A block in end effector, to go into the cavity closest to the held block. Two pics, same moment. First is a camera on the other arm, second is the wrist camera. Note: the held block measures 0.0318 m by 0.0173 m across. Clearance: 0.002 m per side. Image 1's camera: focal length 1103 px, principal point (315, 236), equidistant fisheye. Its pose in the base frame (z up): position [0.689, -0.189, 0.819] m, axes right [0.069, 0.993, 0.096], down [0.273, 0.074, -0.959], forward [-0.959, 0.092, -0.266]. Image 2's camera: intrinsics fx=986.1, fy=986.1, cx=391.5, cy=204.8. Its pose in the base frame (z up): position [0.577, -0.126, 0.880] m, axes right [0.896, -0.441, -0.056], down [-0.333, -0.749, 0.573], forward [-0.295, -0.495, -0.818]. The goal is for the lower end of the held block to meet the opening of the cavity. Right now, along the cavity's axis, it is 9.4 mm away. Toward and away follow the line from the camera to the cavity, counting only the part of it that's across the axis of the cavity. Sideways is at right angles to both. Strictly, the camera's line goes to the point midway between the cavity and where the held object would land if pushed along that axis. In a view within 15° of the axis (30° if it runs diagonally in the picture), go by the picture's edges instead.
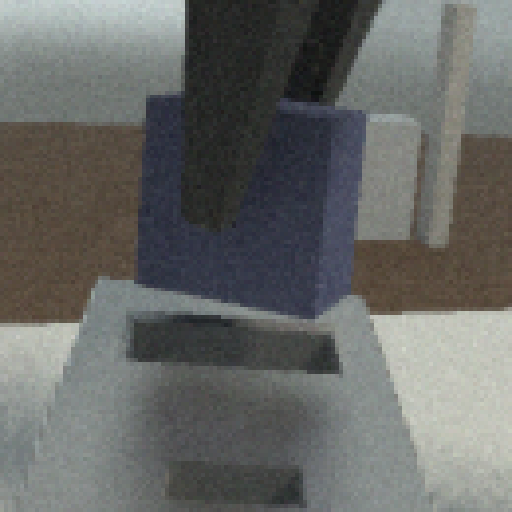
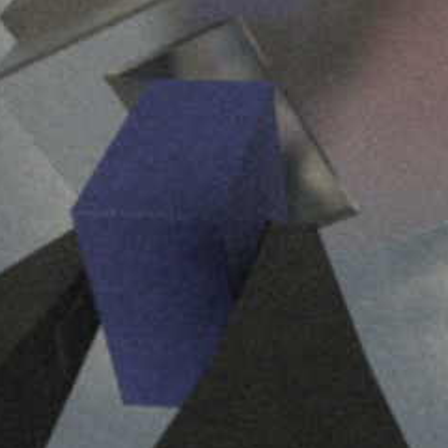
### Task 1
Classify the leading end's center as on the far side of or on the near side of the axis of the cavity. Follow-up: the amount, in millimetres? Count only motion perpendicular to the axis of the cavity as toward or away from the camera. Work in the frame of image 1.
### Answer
0.7 mm to the near side
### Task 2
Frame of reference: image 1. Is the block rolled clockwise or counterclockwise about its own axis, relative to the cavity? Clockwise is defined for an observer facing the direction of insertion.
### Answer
clockwise
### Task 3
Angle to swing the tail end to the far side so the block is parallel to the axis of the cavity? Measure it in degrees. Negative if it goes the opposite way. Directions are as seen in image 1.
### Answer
-2
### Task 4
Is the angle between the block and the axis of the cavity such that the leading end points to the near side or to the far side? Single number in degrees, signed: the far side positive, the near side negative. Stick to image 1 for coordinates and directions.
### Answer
-2
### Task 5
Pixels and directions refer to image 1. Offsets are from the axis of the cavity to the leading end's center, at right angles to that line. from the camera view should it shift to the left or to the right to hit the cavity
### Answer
to the left
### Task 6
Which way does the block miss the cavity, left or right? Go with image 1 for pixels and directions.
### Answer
right
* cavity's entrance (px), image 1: (234, 341)
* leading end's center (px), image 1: (242, 290)
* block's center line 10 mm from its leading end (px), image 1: (247, 232)
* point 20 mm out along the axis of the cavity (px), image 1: (243, 228)
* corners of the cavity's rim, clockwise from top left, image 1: (135, 312), (333, 326), (344, 372), (124, 357)
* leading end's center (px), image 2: (226, 174)
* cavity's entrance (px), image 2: (236, 146)
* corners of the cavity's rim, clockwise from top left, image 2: (114, 78), (234, 23), (349, 209), (237, 251)
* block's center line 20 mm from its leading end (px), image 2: (191, 260)
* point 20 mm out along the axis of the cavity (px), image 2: (209, 222)
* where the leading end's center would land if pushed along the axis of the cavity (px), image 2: (237, 141)
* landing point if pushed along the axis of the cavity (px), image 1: (238, 343)
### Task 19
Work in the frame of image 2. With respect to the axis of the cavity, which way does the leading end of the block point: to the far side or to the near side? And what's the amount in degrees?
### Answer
2° to the near side
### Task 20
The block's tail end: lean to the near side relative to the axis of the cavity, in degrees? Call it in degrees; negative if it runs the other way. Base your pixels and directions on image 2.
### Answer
-2
